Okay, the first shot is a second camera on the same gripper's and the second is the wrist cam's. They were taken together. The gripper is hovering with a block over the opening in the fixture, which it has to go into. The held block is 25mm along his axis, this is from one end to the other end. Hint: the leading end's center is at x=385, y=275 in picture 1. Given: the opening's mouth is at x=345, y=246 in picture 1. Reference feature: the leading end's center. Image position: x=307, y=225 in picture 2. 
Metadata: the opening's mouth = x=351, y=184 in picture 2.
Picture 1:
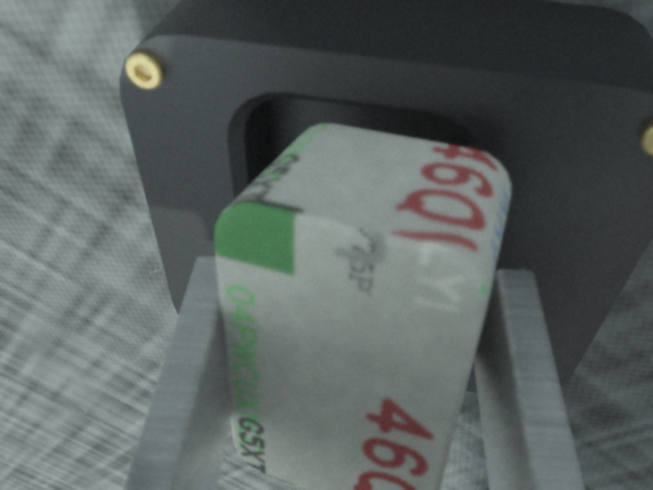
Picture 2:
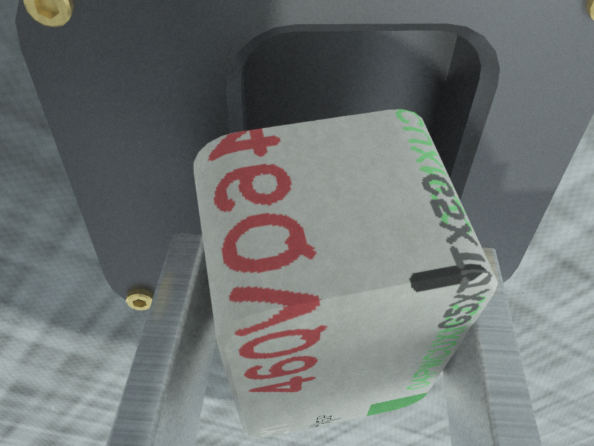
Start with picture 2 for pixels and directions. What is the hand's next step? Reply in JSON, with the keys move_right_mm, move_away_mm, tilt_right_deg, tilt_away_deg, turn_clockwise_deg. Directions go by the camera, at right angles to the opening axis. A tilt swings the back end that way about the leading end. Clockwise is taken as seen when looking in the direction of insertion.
{"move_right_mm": 7.8, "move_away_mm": -0.8, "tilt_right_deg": -7, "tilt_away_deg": -11, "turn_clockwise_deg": 2}

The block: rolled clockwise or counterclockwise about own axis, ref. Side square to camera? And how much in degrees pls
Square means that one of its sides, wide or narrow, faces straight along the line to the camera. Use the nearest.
clockwise, 9.5°

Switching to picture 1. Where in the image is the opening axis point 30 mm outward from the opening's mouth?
x=305, y=401

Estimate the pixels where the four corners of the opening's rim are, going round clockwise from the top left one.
x=235, y=98, x=480, y=130, x=425, y=352, x=257, y=321

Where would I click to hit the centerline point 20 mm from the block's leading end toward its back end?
x=344, y=363

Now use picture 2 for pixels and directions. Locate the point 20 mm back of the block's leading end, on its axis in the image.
x=339, y=344

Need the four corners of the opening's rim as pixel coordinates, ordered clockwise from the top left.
x=237, y=39, x=498, y=37, x=424, y=278, x=252, y=283

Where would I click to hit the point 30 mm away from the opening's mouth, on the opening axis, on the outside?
x=380, y=345

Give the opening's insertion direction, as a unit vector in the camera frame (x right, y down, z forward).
[-0.06, -0.72, 0.69]

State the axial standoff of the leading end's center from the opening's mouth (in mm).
7.0 mm

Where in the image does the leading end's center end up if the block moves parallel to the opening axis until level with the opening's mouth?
x=304, y=194

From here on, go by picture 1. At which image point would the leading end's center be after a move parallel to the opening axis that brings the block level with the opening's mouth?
x=391, y=244

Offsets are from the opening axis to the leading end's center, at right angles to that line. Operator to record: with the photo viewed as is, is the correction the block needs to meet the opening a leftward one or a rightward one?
Leftward
